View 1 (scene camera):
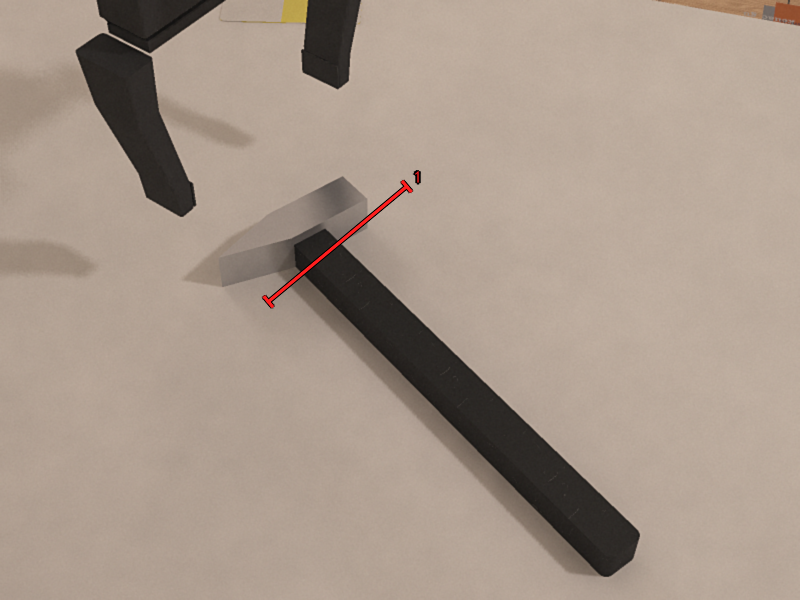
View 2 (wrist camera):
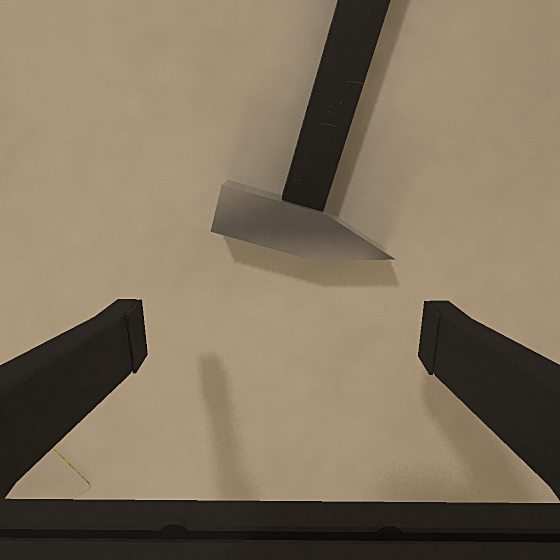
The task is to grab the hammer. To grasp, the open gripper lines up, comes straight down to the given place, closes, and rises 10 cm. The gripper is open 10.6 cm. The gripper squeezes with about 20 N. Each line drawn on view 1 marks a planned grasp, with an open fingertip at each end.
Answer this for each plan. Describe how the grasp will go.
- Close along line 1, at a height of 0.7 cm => It's held firmly, and lifts cleanly.
